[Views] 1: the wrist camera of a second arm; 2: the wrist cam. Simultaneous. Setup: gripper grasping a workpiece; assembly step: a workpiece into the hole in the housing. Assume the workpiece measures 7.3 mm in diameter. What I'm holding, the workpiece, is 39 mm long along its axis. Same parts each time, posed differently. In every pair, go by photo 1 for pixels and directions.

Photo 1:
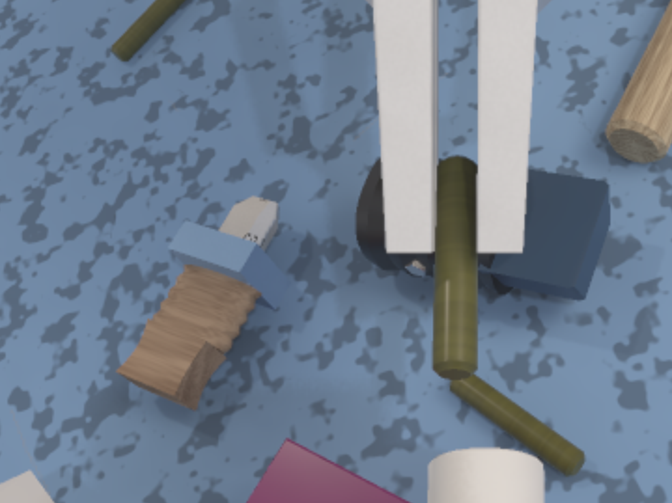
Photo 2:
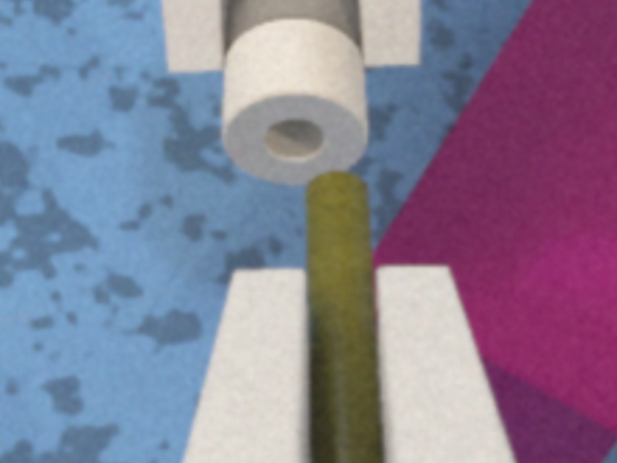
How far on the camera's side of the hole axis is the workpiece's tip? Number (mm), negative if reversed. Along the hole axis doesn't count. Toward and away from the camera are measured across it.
7
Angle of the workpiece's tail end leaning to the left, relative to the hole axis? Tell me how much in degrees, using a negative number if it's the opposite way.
0
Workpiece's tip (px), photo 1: (454, 374)

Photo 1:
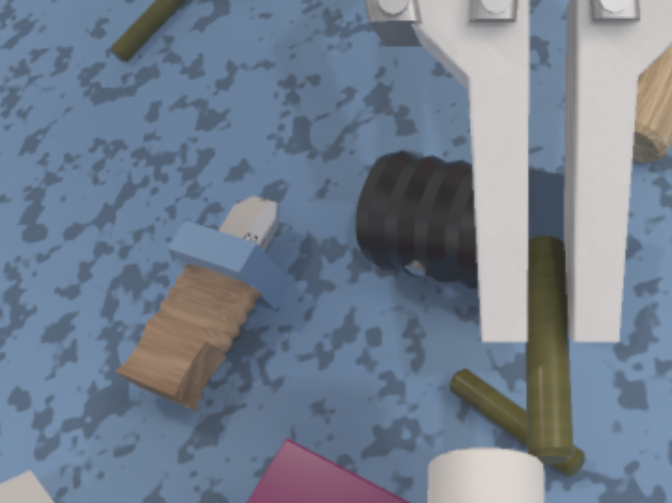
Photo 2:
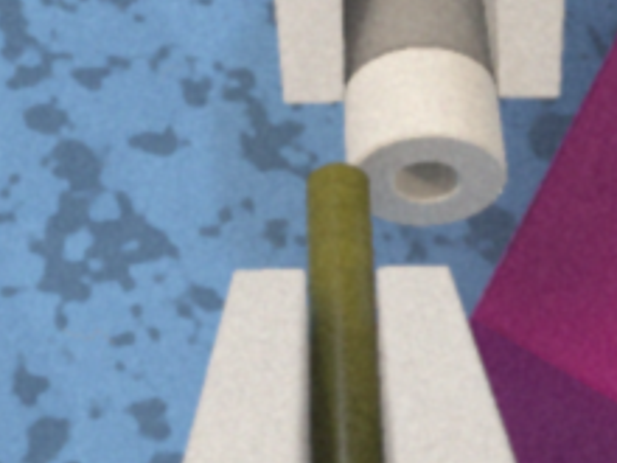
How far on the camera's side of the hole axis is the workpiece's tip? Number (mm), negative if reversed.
2
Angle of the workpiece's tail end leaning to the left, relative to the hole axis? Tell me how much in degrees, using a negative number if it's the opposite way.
0
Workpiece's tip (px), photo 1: (550, 460)

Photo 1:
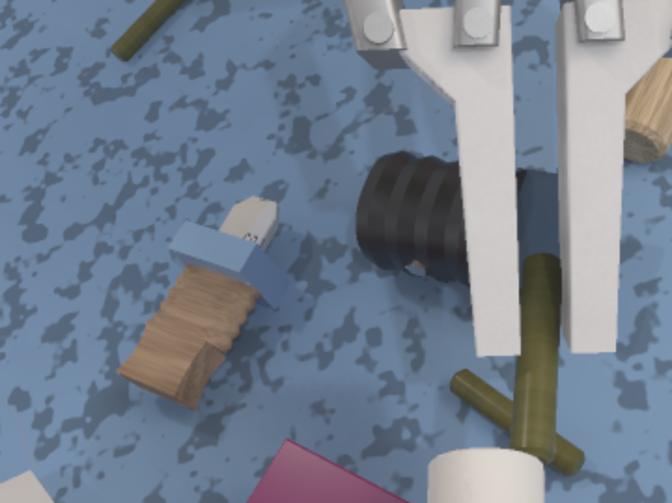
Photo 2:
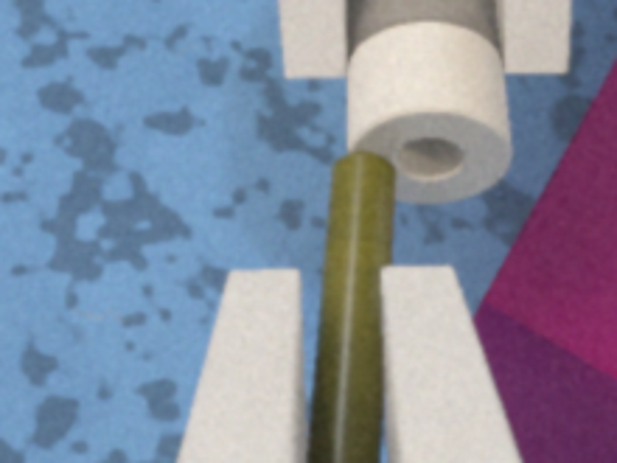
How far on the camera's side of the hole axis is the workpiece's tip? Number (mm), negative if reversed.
0
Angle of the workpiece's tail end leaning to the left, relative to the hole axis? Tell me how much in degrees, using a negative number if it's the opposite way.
-4
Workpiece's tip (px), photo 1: (531, 462)

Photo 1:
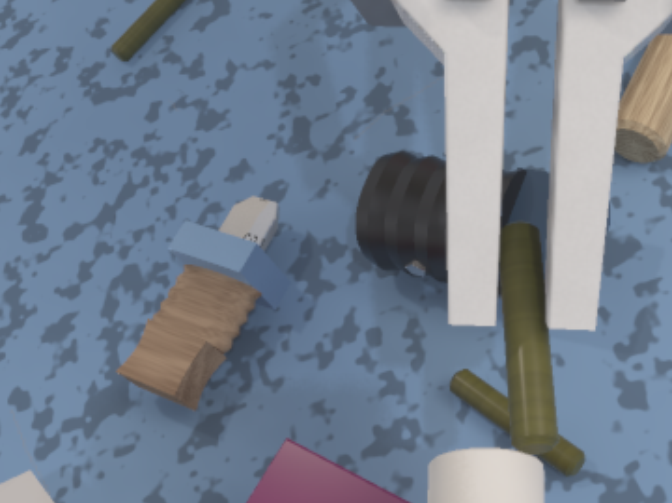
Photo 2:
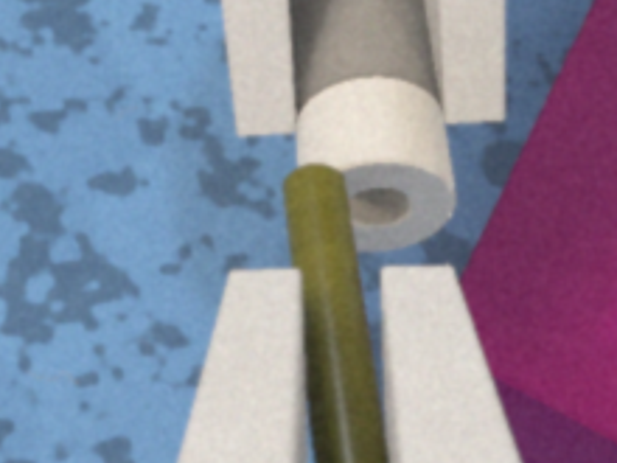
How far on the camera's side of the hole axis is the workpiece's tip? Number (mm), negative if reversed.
7
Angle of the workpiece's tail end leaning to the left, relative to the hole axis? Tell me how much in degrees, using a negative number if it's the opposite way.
3
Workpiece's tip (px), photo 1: (535, 449)
